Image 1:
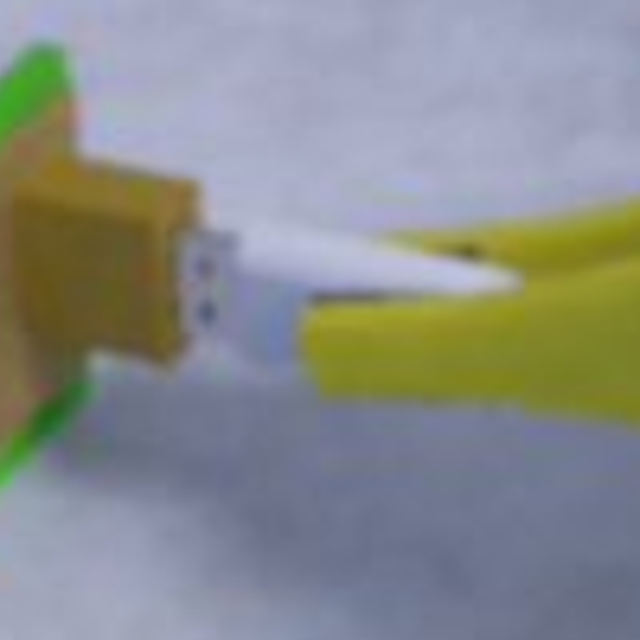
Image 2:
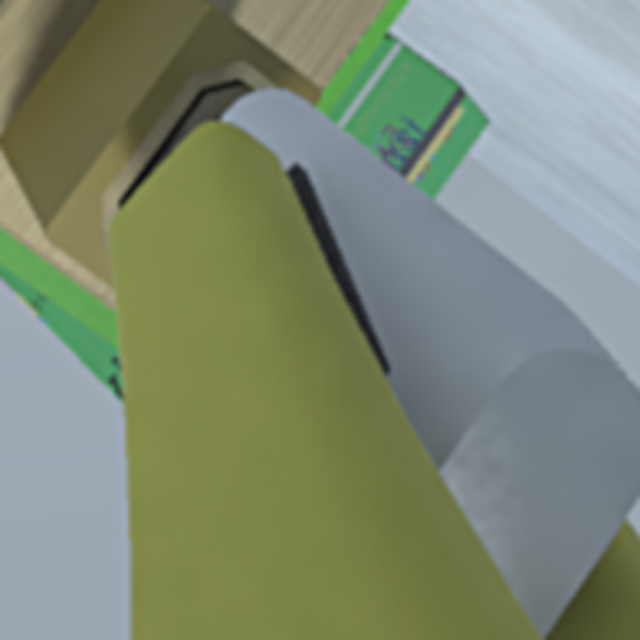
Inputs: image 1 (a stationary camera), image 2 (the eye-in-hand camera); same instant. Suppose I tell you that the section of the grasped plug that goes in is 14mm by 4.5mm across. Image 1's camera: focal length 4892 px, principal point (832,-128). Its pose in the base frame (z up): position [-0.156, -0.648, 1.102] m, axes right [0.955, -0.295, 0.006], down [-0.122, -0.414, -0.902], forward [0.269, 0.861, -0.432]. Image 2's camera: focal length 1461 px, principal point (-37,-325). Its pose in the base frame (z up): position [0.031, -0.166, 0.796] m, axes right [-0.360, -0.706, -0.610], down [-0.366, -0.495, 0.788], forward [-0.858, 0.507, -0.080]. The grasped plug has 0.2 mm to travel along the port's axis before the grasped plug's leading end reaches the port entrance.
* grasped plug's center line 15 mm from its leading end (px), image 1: (296,299)
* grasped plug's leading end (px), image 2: (189,165)
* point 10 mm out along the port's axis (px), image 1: (258,289)
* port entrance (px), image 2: (185,163)
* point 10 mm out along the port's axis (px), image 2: (231,215)
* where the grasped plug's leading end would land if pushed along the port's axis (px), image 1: (182,274)
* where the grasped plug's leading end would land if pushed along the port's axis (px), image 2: (188,164)
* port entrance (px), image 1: (183,273)
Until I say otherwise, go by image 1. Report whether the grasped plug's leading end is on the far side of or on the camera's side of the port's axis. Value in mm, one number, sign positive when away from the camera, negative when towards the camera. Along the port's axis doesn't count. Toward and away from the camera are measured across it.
0
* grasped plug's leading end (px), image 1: (183,275)
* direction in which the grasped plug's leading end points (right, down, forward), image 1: [-0.93, -0.17, 0.32]
